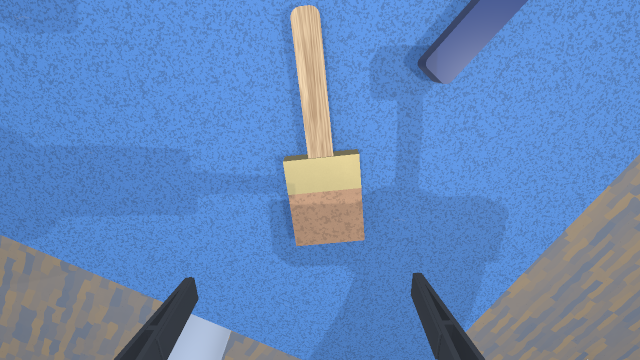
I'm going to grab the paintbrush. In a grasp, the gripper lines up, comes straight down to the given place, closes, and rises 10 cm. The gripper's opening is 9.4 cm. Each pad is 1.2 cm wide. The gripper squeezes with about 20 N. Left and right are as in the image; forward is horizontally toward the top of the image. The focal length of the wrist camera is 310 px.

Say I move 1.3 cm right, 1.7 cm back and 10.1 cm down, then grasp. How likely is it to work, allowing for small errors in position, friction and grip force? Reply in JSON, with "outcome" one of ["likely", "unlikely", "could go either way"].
{"outcome": "could go either way"}
